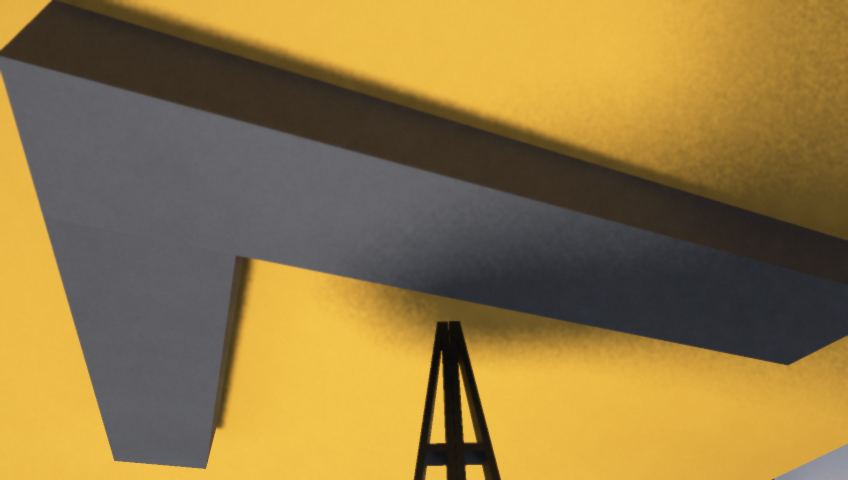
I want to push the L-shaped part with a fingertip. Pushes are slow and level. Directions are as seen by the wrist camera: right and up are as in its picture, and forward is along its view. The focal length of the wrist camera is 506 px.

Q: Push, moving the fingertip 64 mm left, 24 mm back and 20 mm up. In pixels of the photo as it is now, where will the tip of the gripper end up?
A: (111, 246)

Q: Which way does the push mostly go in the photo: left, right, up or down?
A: left

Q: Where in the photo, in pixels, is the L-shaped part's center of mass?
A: (334, 303)

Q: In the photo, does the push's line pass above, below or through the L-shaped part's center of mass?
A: Through it

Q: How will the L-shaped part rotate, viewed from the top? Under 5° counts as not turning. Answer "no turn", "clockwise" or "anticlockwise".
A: no turn

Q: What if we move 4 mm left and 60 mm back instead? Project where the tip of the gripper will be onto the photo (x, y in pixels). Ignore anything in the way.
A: (437, 418)

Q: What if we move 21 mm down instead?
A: (448, 418)

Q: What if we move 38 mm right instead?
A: (610, 328)
